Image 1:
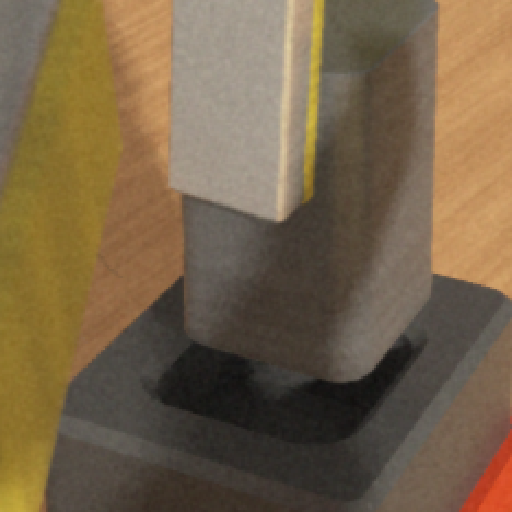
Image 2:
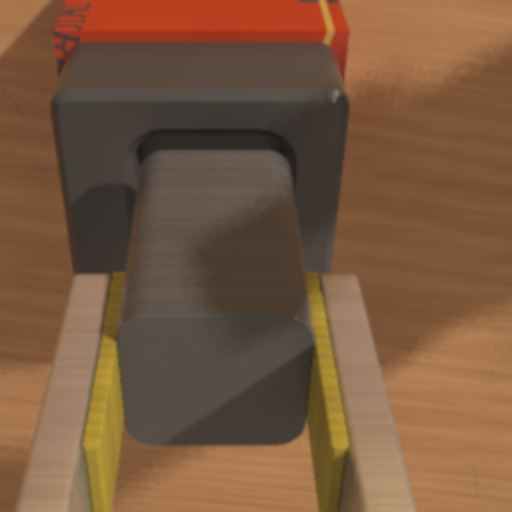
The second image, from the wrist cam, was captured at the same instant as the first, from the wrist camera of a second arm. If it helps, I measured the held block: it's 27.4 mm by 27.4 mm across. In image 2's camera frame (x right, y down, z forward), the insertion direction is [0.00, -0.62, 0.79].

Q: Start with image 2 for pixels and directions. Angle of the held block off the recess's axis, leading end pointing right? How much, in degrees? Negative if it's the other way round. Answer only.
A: 0
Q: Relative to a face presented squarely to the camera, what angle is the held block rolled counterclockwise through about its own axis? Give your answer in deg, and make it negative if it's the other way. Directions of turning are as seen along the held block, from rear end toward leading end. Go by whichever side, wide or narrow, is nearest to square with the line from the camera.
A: 0
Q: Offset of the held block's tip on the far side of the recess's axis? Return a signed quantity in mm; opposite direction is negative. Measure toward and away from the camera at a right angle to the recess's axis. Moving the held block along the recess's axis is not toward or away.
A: -4.3
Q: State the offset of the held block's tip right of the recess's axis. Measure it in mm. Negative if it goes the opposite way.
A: +1.0
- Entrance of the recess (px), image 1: (286, 355)
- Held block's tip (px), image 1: (310, 309)
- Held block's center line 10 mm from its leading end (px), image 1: (310, 246)
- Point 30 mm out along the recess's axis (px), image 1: (284, 167)
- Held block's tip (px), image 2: (215, 212)
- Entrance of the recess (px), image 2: (210, 204)
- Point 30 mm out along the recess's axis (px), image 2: (209, 302)
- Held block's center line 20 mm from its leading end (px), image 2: (215, 280)
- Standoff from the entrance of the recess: 9.3 mm
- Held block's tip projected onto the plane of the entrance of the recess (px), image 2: (215, 185)
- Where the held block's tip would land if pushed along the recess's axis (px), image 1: (311, 366)
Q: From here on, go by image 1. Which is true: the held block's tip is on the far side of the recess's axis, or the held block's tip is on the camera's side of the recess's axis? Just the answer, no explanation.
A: Camera's side
